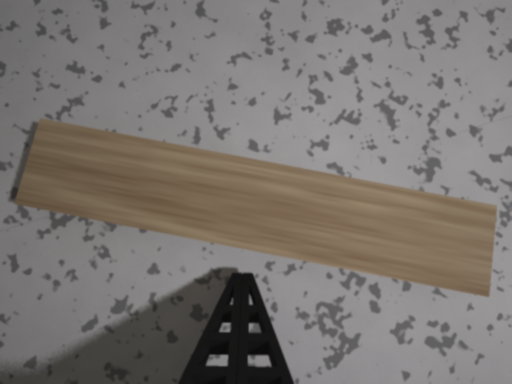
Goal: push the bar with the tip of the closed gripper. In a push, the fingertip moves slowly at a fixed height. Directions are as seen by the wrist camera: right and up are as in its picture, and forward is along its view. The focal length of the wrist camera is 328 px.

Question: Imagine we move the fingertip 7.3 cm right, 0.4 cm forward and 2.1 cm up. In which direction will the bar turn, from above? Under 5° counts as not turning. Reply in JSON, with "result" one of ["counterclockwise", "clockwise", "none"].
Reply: {"result": "counterclockwise"}

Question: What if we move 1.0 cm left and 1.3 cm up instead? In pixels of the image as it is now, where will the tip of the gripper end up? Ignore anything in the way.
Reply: (220, 249)
